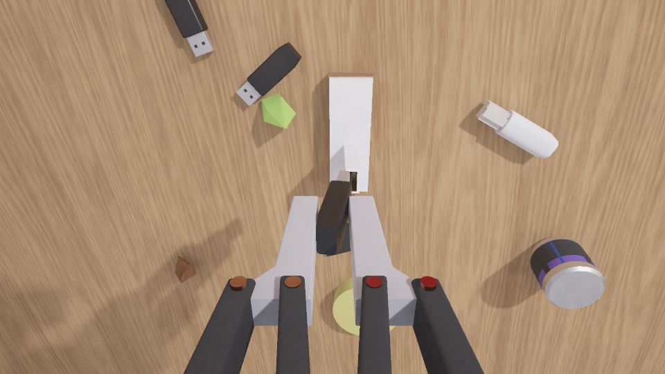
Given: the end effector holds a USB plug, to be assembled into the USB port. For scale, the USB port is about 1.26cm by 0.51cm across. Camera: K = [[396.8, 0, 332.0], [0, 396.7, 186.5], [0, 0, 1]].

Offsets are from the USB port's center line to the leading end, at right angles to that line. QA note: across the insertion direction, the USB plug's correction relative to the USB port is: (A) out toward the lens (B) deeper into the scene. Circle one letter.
B
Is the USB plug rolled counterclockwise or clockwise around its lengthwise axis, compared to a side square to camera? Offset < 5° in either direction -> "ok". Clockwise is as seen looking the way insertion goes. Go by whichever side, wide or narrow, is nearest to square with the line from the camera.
Counterclockwise
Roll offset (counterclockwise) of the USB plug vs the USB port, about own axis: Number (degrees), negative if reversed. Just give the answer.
0
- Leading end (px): (344, 182)
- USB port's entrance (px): (352, 181)
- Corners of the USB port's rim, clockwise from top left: (348, 171), (357, 171), (356, 191), (347, 191)
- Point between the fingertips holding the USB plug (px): (333, 206)
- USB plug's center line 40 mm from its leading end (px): (329, 232)
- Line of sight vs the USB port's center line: 27°
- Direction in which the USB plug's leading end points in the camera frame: [0.17, -0.47, 0.87]
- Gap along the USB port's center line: 39 mm
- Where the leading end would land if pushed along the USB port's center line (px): (342, 149)
